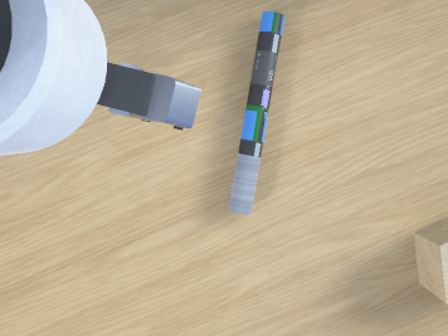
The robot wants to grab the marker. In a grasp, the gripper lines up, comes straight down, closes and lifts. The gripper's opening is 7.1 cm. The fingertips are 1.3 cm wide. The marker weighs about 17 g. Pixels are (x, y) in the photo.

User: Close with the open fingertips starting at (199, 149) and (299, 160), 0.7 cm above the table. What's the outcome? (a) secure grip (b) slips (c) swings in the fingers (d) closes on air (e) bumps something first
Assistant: a
